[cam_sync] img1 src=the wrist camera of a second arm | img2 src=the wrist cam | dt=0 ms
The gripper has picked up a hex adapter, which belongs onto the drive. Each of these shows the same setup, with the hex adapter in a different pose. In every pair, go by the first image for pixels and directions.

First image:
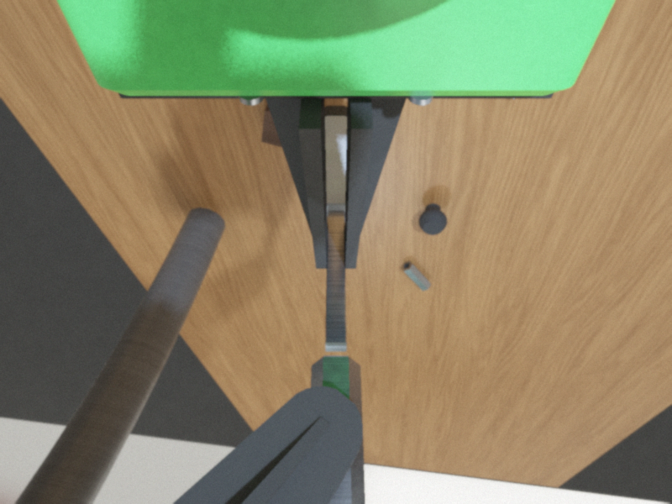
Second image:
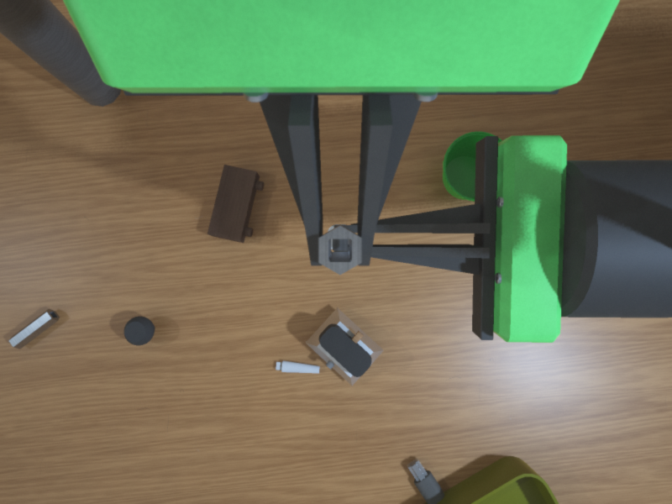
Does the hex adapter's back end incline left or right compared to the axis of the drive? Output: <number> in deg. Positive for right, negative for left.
0.0
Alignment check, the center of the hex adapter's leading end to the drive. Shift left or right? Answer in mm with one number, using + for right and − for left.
0.0

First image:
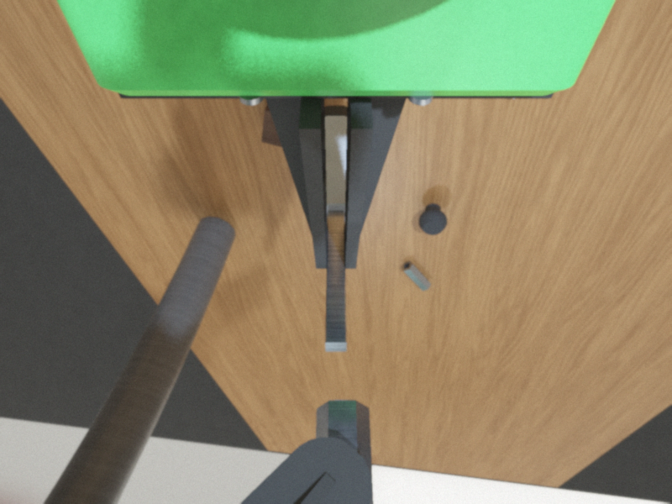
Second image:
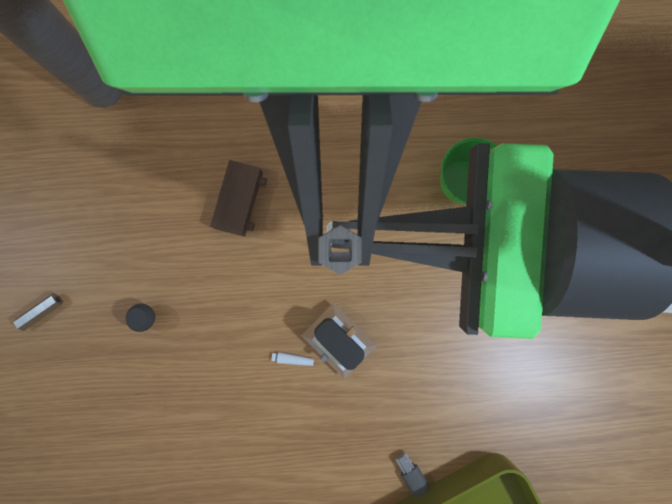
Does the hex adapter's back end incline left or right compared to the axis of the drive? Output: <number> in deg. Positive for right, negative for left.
0.0
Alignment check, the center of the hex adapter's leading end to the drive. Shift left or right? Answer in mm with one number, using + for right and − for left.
-1.9

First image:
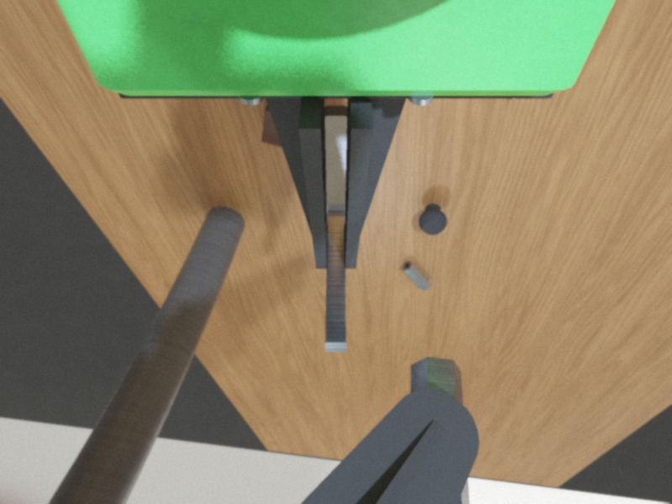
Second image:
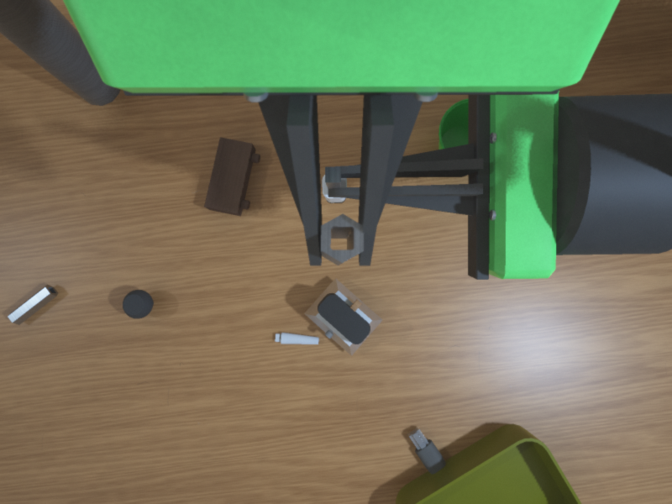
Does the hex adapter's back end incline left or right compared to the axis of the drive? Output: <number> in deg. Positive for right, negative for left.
-6.5
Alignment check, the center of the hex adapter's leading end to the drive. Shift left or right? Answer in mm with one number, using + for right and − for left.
-28.7

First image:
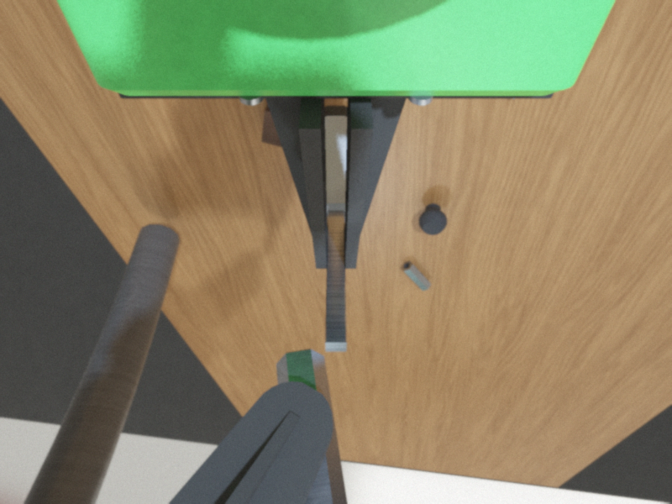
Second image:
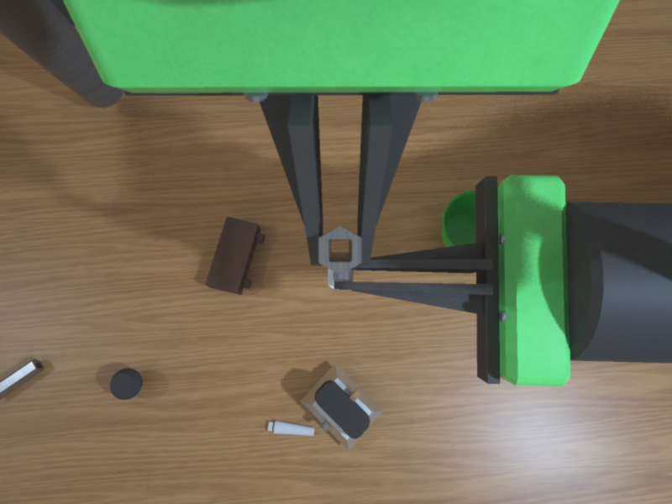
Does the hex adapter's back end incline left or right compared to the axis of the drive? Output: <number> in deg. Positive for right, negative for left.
9.5
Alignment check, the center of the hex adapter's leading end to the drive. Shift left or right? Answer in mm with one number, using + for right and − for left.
10.6

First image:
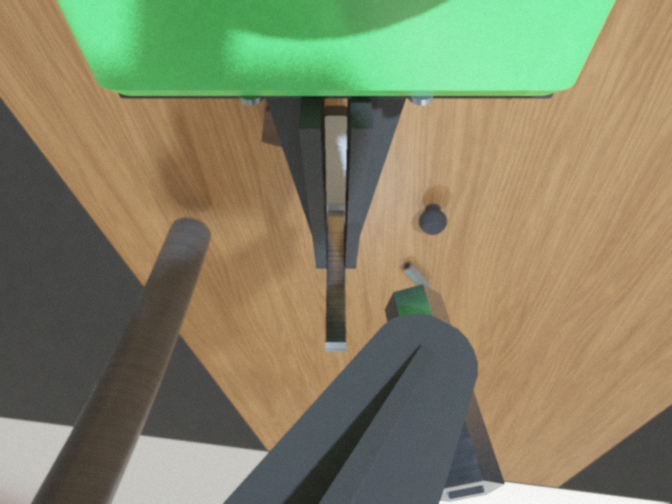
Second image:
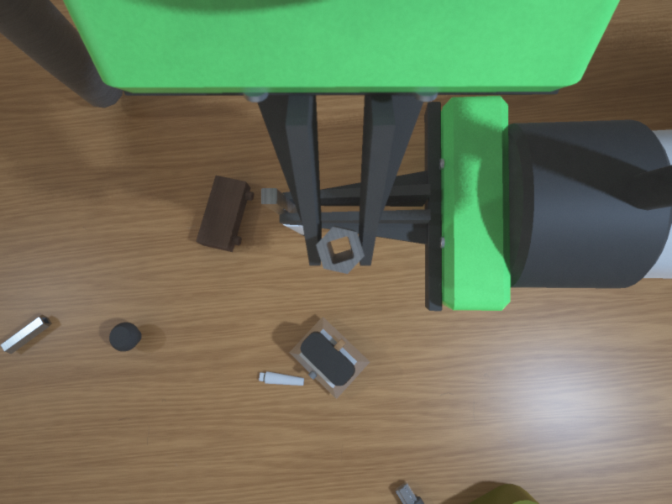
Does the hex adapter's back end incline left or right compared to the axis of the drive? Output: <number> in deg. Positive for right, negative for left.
6.8
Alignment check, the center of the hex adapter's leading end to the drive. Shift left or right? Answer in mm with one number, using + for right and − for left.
-21.2

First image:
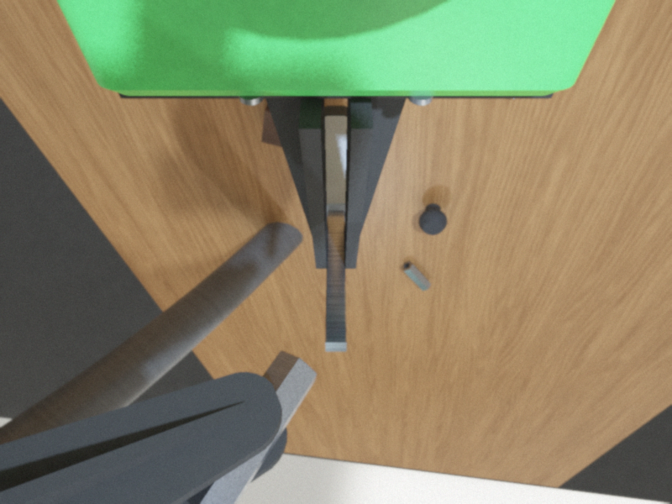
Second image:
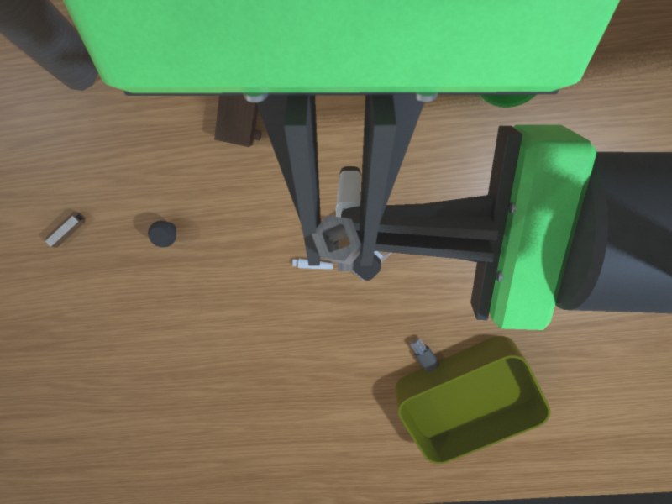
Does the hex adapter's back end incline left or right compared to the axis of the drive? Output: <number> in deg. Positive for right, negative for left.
-30.8
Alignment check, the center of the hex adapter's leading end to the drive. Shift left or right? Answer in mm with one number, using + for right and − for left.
10.9
